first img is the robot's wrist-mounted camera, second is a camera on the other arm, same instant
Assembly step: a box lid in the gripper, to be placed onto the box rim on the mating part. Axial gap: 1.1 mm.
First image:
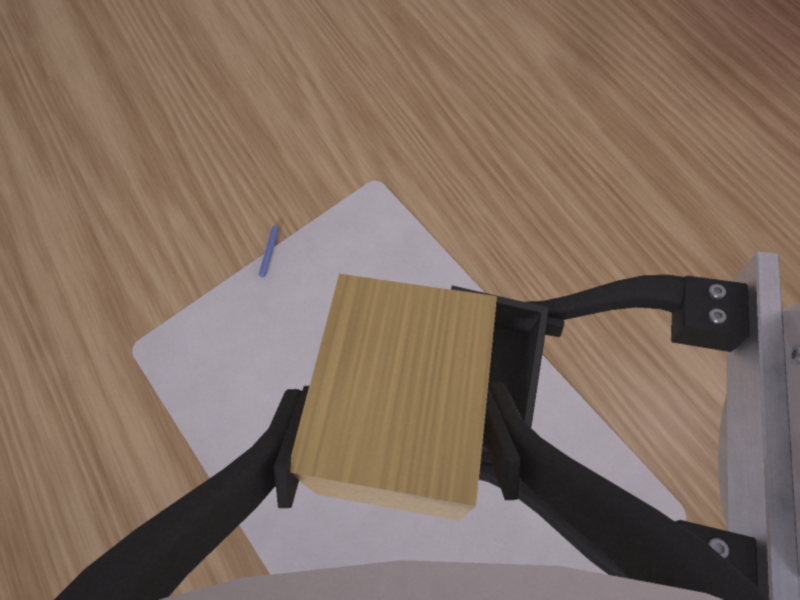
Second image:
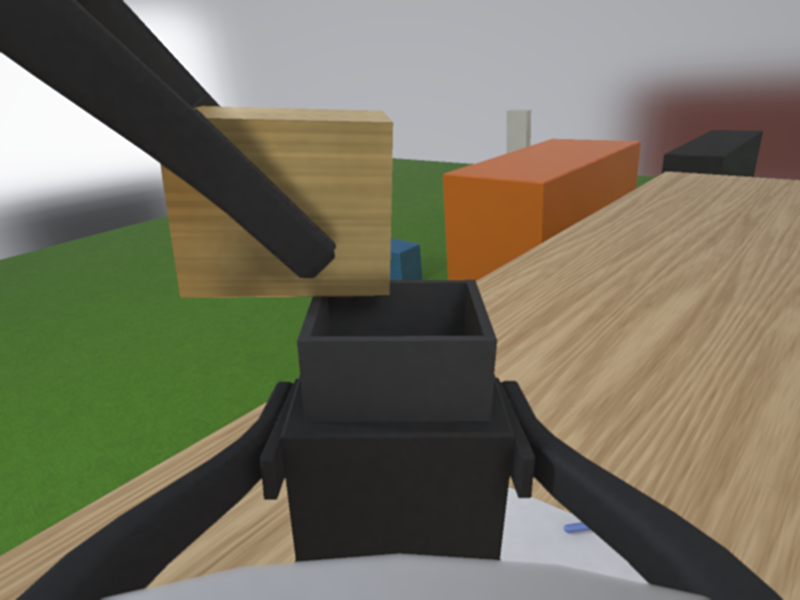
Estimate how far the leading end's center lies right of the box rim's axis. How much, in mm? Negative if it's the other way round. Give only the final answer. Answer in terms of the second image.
-20.2
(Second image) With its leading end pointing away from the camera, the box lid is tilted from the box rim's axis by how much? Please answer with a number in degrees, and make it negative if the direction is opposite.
-1
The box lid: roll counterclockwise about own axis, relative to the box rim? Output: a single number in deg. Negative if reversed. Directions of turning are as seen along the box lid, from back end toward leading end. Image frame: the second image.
5
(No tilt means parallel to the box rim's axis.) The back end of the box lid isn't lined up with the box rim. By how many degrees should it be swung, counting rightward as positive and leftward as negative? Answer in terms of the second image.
-2°
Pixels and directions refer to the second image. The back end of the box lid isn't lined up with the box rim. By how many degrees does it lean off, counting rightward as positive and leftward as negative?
+2°
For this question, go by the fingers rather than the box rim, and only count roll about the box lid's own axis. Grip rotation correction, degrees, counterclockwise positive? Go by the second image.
+12°
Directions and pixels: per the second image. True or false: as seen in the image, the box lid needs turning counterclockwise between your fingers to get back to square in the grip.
True
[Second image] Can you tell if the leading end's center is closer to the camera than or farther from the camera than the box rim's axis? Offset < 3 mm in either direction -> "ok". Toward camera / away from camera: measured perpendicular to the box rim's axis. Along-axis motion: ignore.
farther
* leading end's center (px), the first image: (401, 420)
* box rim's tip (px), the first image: (488, 353)
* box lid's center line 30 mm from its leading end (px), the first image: (400, 380)
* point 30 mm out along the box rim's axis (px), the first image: (512, 304)
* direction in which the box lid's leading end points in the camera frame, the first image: [0.01, 0.46, 0.89]
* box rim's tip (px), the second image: (397, 306)
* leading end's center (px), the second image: (295, 268)
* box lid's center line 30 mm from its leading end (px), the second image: (286, 124)
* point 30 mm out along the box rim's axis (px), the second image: (396, 142)
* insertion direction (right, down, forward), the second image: [0.00, 0.91, 0.42]
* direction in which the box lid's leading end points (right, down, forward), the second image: [-0.03, 0.92, 0.40]
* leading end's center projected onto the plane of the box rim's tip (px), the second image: (295, 273)
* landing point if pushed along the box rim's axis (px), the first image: (401, 421)
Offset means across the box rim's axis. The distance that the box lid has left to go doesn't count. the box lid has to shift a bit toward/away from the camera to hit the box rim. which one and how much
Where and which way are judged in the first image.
away, 23.5 mm
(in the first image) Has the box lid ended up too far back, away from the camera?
No
